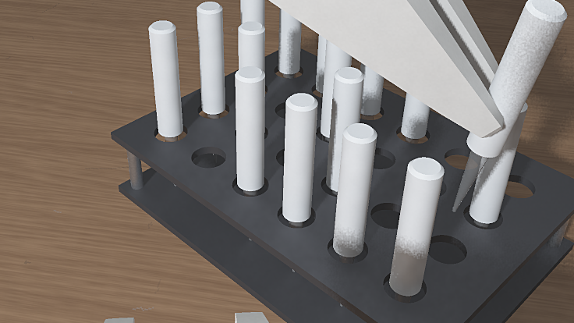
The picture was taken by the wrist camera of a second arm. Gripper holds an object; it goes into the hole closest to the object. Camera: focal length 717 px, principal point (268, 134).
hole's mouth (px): (446, 249)
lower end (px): (453, 210)
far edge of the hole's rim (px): (449, 235)
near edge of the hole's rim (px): (443, 263)
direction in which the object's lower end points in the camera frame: [-0.12, 0.71, 0.69]
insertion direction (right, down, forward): [-0.01, 0.81, 0.59]
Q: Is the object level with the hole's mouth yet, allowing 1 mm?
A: no
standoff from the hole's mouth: 19.4 mm
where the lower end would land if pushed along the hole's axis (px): (443, 257)
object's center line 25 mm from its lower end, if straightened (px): (468, 142)
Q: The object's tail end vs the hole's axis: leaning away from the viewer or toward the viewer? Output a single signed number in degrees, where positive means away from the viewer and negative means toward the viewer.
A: -6
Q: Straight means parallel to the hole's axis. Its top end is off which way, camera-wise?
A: Toward the camera.
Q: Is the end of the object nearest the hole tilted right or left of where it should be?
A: left
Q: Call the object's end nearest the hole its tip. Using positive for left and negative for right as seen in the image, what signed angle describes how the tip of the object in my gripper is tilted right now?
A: 8°
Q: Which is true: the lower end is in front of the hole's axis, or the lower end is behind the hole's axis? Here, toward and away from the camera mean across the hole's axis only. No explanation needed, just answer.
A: in front
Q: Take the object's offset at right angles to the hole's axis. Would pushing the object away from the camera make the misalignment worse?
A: No
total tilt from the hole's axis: 10 degrees
